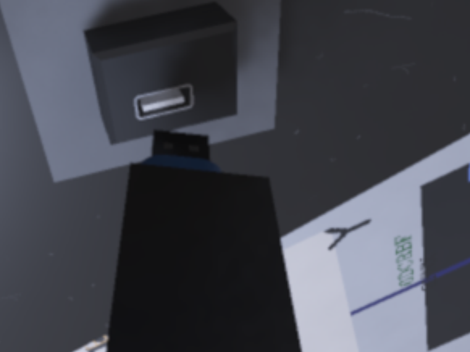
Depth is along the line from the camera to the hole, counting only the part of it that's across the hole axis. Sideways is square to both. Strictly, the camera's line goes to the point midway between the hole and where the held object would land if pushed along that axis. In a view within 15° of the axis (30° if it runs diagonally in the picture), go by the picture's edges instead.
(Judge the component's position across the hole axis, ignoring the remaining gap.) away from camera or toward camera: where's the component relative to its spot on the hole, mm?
away from camera, 3.6 mm
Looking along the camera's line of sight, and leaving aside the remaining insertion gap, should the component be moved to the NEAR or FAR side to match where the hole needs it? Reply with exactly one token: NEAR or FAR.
NEAR
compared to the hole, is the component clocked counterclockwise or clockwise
clockwise
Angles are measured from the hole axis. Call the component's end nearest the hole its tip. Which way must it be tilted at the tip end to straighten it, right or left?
left
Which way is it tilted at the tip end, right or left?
right
